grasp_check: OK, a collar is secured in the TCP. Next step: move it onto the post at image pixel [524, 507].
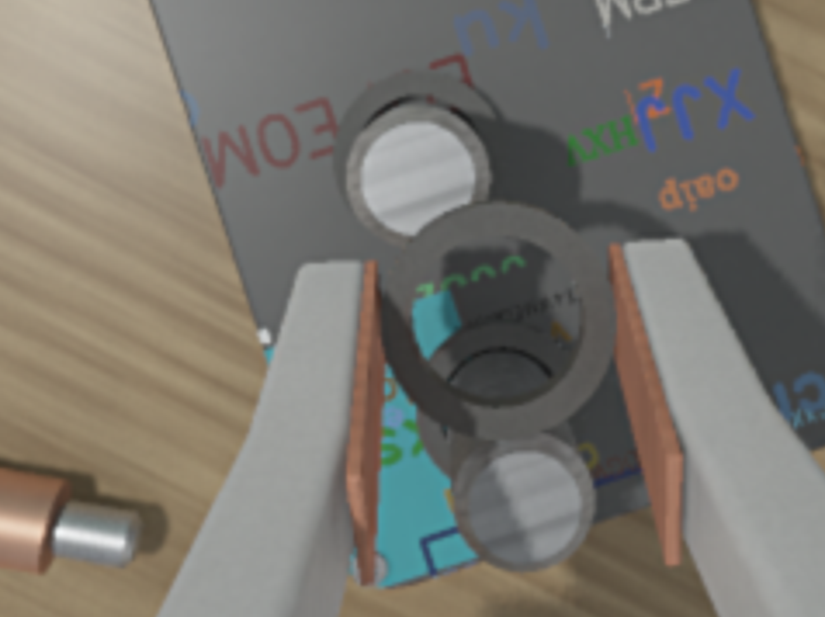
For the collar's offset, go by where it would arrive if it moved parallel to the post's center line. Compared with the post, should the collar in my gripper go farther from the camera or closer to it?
It should go farther from the camera.
